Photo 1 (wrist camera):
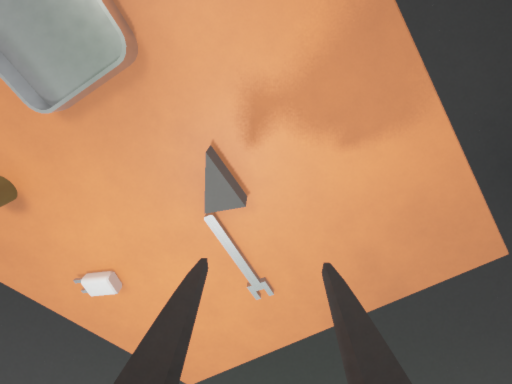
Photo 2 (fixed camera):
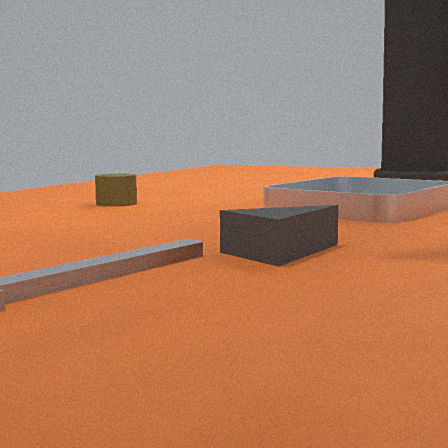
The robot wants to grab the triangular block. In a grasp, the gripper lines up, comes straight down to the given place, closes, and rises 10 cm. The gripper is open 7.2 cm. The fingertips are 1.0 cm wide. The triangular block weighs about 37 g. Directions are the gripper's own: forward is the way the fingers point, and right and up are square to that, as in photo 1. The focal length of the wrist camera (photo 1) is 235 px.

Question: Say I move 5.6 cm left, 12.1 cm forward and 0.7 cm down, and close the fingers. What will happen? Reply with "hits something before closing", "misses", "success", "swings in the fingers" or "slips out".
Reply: success

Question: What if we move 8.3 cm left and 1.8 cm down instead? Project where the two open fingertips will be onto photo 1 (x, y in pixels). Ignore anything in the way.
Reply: [87, 277] and [193, 281]

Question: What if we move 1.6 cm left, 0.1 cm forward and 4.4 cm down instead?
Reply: [191, 305] and [290, 309]

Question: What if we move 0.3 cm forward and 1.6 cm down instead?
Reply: [210, 276] and [318, 281]

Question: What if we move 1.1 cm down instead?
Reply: [209, 275] and [320, 279]

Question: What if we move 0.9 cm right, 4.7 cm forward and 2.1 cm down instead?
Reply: [232, 240] and [317, 243]

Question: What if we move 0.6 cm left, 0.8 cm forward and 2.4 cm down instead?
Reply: [205, 279] and [306, 283]

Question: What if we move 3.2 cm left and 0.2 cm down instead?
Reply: [158, 263] and [271, 267]
